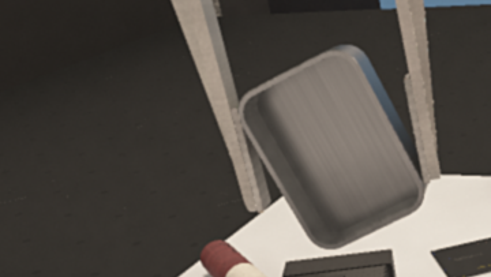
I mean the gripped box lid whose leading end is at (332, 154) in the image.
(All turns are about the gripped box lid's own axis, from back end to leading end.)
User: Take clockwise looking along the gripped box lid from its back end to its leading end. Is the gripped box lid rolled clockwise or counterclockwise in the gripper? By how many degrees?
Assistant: 17° clockwise
